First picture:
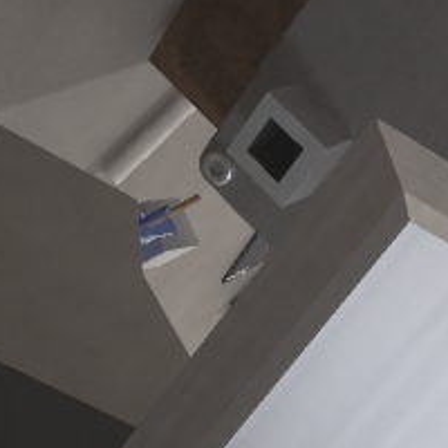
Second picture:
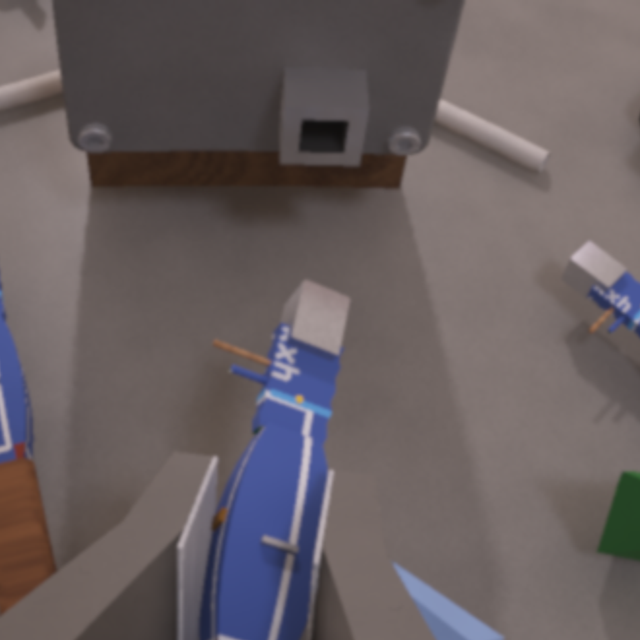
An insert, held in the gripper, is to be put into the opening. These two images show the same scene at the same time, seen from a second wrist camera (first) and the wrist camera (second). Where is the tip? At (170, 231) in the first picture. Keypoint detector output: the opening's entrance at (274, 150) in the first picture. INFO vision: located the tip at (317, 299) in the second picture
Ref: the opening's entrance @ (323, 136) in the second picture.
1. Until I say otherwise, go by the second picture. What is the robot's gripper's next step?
Swing the insert's rear end 12 deg to the right, pivoting on its tip. Turn it 20 deg anticlockwise, as seen from its rear end. Shift the insert 2.2 mm to the right and 8.8 mm away from the viewer. Then push it straight in.
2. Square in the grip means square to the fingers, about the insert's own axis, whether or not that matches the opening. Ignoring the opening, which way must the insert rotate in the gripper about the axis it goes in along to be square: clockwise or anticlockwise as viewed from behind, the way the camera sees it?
anticlockwise
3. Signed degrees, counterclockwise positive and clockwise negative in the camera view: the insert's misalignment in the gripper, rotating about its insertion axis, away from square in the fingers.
-23°
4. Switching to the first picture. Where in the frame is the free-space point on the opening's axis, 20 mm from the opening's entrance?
(211, 173)
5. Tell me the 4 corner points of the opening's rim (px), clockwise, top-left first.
(270, 116), (304, 149), (278, 183), (246, 150)
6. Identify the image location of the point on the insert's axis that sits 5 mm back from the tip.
(152, 234)
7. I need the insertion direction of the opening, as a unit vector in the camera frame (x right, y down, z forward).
[0.57, -0.24, 0.79]
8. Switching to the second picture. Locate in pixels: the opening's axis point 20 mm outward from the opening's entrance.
(327, 219)
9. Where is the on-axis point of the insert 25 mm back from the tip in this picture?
(285, 446)
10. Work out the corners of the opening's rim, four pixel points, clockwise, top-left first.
(301, 119), (349, 120), (344, 153), (298, 152)
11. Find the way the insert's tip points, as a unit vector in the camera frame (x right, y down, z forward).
[0.11, -0.90, 0.41]
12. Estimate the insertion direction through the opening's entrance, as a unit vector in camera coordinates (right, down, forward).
[-0.10, -0.91, 0.39]
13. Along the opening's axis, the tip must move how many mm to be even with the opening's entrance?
43.4 mm
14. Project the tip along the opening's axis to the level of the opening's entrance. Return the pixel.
(309, 102)
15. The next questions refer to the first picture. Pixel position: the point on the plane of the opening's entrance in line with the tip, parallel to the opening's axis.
(317, 170)
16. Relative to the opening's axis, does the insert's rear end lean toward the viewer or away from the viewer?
toward
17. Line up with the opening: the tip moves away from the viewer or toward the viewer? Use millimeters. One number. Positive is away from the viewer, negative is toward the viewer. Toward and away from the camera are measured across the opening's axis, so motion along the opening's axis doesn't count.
6.8
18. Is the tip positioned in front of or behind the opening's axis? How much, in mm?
6.8 mm in front
